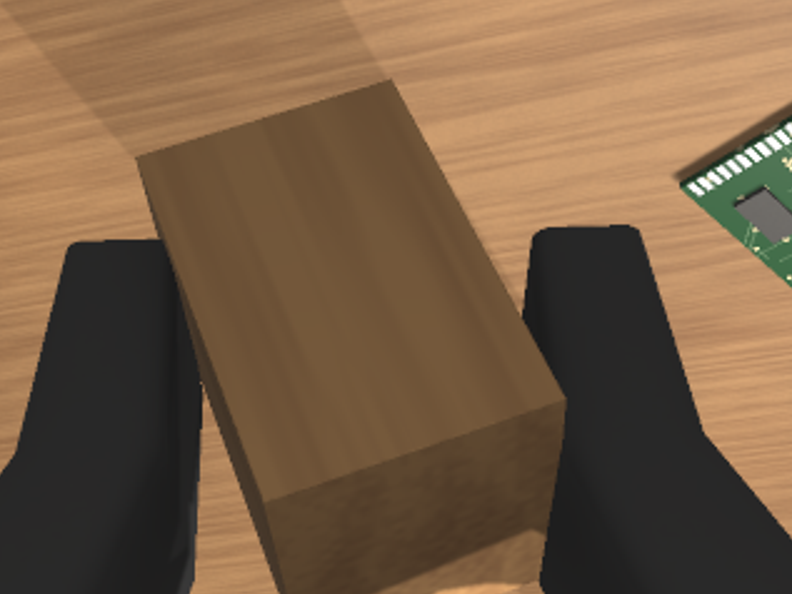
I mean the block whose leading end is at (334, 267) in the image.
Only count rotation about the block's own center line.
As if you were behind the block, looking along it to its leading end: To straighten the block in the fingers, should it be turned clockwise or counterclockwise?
counterclockwise

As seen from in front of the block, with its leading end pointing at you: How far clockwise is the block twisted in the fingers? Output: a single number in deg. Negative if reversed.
-18

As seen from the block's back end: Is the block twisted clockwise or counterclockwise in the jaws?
clockwise

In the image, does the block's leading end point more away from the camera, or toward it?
toward
